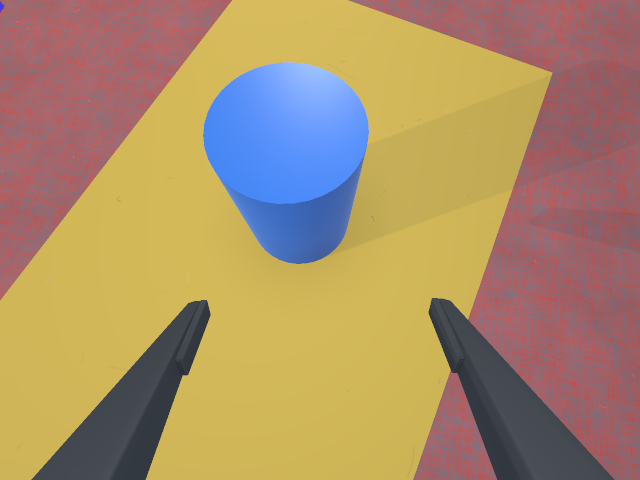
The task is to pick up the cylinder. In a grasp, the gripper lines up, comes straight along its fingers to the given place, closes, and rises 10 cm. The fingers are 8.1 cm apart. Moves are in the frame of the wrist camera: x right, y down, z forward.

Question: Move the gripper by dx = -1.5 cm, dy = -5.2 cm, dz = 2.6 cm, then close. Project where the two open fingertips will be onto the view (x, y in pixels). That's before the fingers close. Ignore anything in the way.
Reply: (196, 178) and (377, 177)

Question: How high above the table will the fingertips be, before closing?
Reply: 7.2 cm

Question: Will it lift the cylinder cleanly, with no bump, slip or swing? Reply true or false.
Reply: true
